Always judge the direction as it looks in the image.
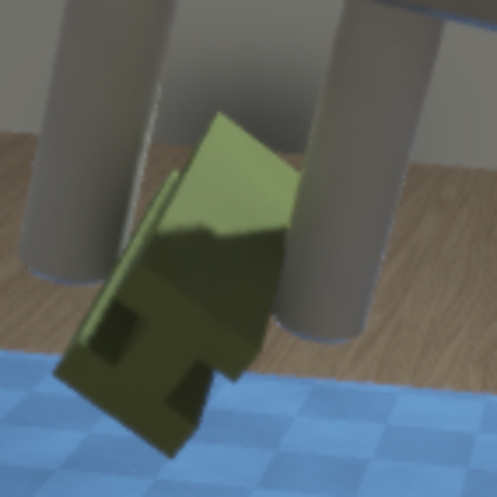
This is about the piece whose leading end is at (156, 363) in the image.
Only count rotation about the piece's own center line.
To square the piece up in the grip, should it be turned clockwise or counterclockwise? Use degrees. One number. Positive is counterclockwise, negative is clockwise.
24
